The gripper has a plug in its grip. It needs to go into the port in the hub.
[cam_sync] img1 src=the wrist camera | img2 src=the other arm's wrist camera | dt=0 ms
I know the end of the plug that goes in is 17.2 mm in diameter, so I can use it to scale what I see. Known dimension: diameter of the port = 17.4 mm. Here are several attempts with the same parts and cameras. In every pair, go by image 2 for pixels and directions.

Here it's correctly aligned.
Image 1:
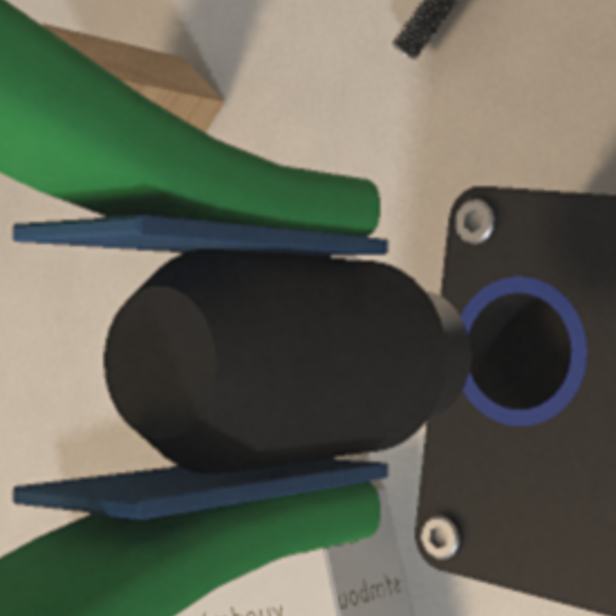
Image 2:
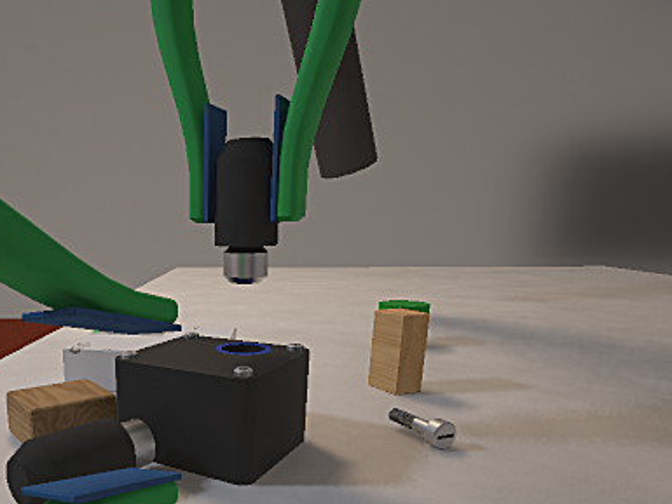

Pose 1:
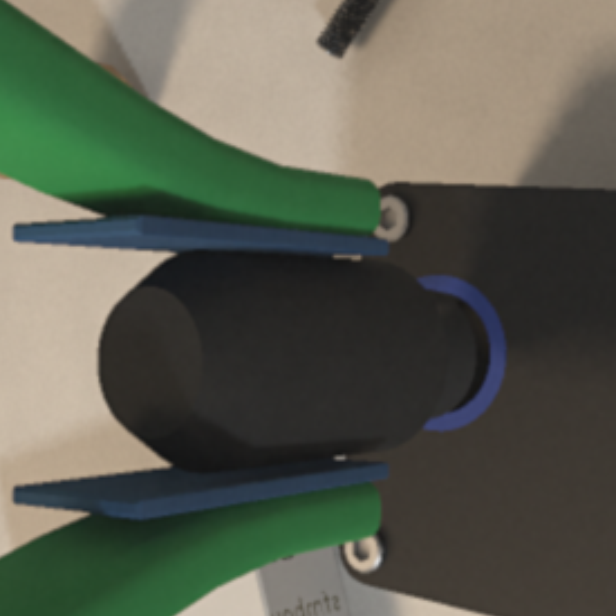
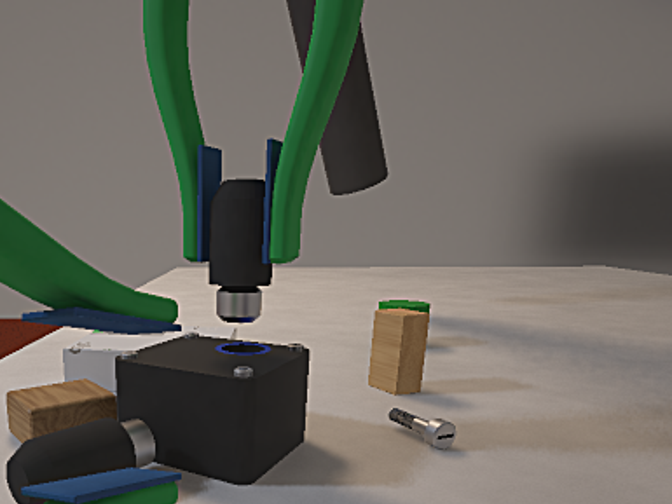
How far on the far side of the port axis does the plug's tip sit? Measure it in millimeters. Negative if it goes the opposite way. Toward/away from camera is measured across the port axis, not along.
-6.1
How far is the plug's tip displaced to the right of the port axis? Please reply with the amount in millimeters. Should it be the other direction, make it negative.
-2.2
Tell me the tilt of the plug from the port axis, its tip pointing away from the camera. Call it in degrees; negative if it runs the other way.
-3
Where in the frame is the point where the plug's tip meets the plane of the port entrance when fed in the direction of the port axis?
x=237, y=351

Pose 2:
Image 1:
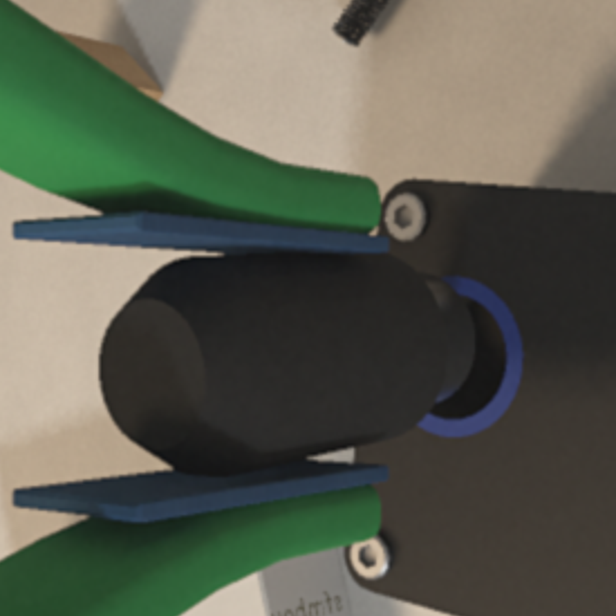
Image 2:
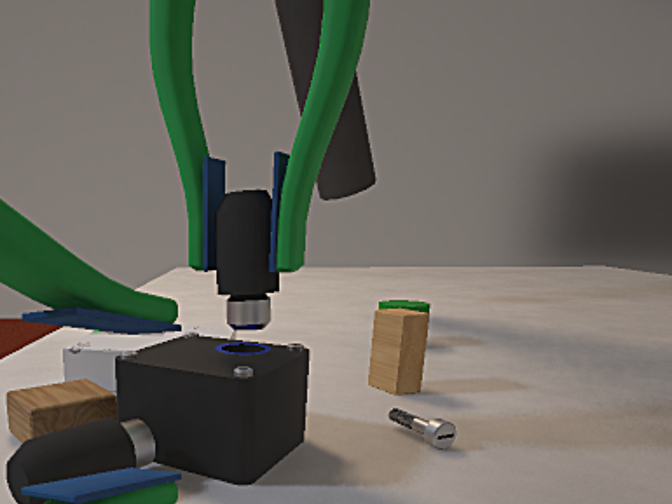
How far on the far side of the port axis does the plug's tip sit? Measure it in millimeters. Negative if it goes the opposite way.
-2.7
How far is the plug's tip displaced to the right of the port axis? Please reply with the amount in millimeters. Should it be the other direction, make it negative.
2.0
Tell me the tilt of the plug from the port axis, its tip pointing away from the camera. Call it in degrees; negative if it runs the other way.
-4
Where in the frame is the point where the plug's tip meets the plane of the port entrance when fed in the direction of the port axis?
x=248, y=350

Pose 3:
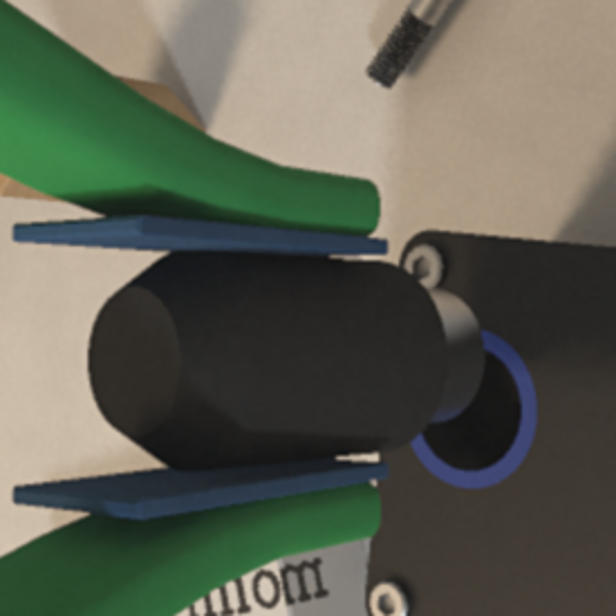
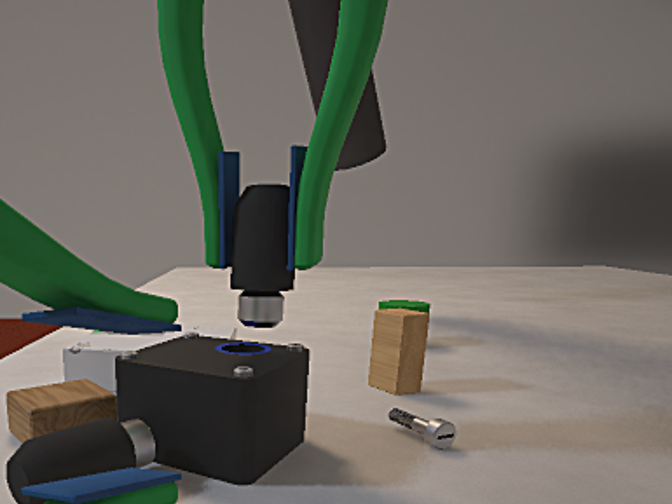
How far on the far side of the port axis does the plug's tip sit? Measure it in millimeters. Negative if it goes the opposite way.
-5.3
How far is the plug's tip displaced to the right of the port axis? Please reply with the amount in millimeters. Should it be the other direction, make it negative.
6.1
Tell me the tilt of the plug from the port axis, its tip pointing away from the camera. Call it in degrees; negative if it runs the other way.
-4
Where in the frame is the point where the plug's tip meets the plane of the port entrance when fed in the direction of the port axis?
x=258, y=351

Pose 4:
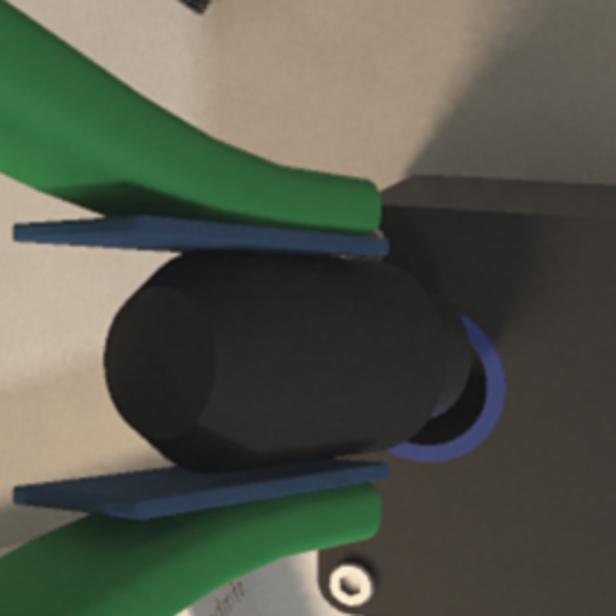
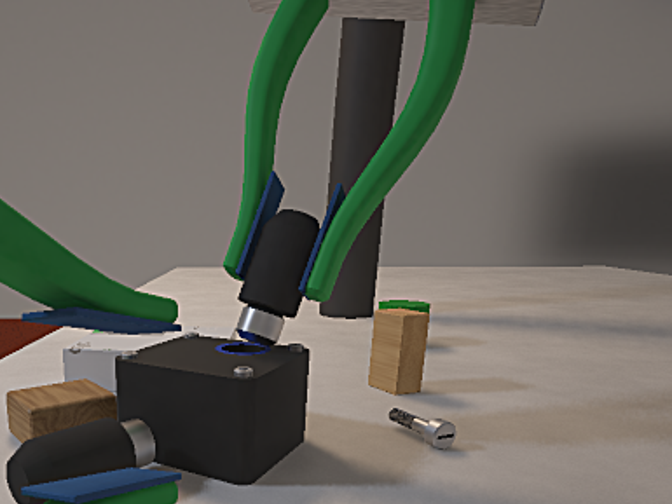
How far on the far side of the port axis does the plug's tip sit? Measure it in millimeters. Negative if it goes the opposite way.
-2.6
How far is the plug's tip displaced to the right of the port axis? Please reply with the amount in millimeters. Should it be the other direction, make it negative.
4.2
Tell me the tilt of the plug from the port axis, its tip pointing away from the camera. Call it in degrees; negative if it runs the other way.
-15
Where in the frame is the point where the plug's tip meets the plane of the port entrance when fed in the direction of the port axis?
x=253, y=350

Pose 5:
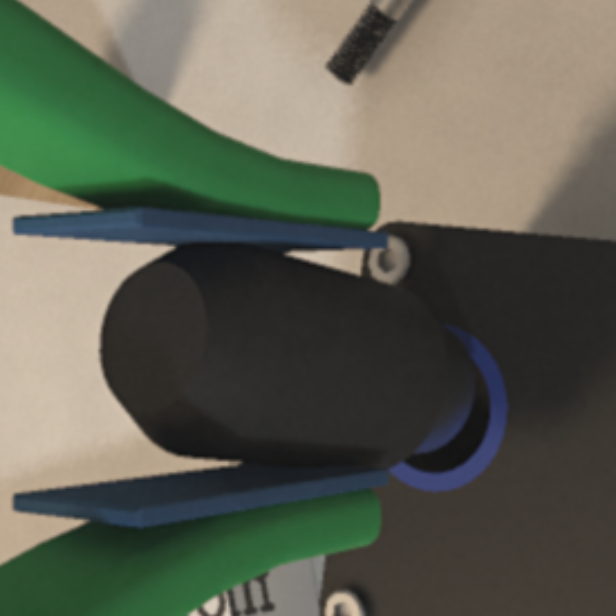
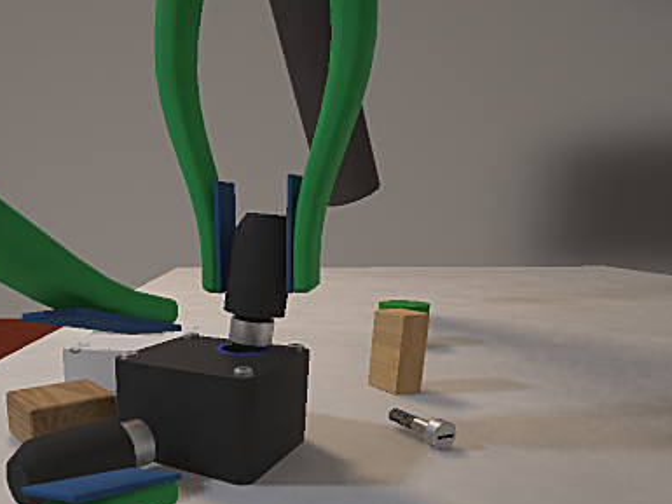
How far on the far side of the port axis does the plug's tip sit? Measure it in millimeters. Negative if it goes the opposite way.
-0.7
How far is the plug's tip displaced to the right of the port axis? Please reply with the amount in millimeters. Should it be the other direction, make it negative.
2.3
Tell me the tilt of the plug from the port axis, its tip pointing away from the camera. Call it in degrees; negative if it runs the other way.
0
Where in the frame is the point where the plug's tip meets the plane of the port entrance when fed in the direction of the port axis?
x=248, y=349
